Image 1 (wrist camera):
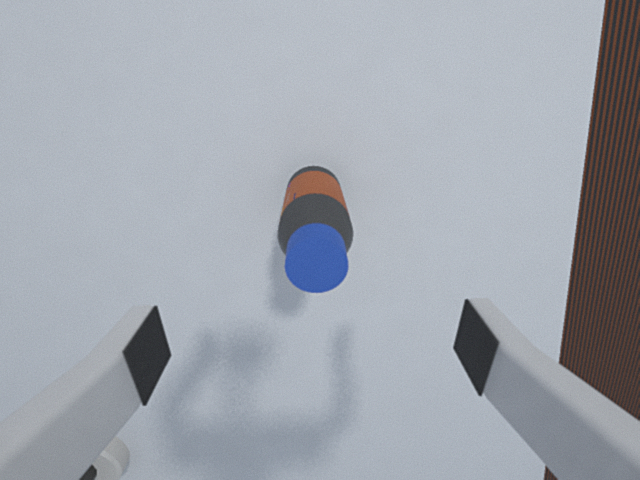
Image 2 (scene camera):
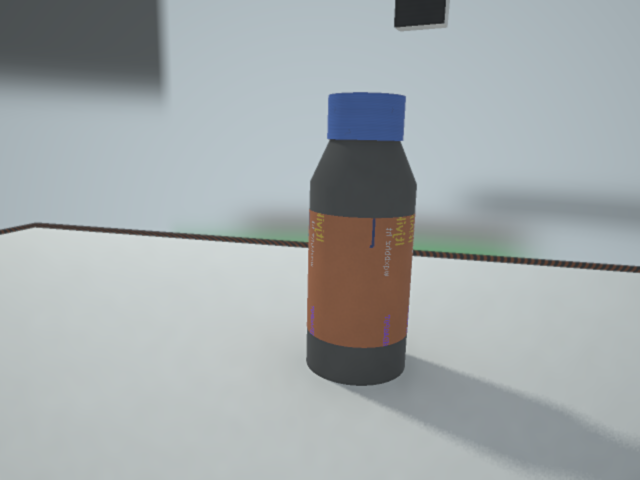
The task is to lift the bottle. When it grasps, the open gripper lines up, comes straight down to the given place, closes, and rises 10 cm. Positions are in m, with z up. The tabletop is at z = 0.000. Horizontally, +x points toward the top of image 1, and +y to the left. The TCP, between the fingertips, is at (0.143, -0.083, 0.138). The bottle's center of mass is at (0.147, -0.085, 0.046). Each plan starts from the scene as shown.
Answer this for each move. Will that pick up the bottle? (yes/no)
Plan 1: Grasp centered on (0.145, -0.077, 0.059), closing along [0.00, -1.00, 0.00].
yes
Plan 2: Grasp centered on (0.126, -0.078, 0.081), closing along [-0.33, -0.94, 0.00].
no
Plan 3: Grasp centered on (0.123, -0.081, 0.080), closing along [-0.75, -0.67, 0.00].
no
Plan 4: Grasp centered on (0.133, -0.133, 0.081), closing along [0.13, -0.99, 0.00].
no
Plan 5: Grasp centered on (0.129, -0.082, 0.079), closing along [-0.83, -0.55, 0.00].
yes
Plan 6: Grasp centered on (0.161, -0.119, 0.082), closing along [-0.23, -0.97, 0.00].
no
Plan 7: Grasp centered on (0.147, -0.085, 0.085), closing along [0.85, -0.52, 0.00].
yes
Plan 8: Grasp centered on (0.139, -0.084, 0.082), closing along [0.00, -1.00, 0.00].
yes
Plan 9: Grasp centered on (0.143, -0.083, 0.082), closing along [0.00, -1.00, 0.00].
yes
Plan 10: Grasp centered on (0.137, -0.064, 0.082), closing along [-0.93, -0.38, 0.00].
no
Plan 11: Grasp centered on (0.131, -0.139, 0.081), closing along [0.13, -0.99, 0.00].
no
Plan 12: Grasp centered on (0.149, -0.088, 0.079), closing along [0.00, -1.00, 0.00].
yes
